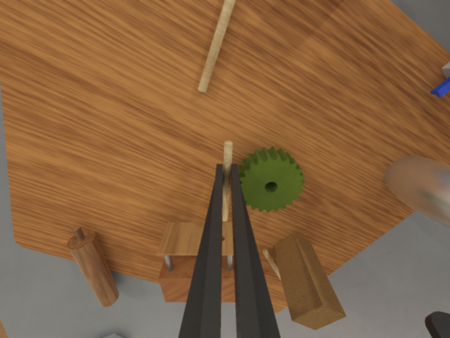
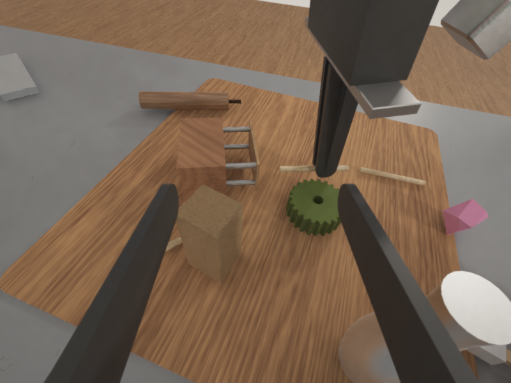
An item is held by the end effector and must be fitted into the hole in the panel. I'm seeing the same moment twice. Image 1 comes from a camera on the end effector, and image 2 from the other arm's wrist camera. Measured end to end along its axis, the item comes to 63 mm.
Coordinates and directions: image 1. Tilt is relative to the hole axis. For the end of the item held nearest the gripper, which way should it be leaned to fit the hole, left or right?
left
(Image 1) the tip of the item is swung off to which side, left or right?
left
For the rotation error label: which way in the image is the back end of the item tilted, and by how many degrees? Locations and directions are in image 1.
Right, 2°
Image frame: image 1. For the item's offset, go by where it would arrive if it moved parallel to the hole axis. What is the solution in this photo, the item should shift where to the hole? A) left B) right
A
